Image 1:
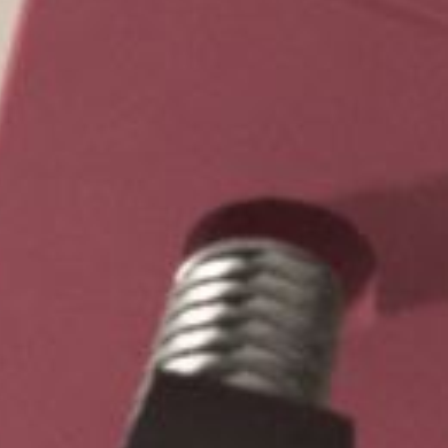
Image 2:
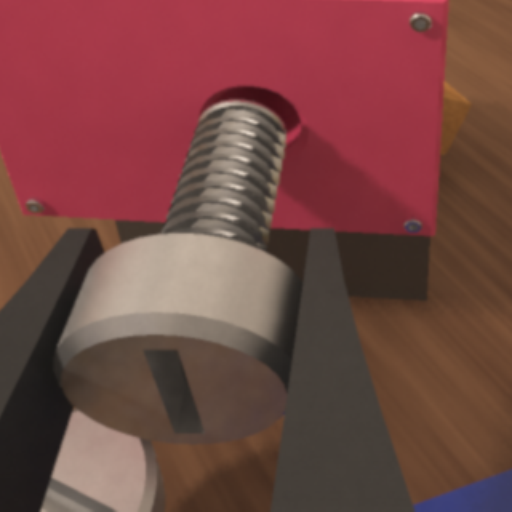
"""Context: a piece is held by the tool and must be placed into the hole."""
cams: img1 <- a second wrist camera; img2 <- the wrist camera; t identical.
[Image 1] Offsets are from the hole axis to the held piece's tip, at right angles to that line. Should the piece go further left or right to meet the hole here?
right
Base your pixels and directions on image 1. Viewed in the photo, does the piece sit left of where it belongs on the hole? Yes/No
Yes
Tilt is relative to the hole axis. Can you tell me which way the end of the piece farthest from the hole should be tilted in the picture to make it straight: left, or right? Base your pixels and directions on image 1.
Left
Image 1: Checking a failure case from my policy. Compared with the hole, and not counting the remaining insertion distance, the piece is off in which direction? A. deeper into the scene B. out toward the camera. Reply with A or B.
A
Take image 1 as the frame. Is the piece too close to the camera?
No.
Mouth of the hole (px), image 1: [287, 273]
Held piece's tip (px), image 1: [261, 293]
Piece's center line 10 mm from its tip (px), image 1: [244, 364]
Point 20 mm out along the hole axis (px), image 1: [239, 421]
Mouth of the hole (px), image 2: [253, 128]
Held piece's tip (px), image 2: [242, 129]
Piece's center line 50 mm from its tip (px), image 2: [180, 377]
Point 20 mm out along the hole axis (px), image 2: [229, 201]
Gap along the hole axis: 2.6 mm
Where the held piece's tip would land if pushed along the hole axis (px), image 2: [245, 121]
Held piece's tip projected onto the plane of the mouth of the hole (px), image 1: [267, 276]
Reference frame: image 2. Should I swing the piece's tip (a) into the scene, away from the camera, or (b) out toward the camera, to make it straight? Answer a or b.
a
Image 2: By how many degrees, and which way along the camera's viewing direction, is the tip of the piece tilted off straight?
3° toward the camera
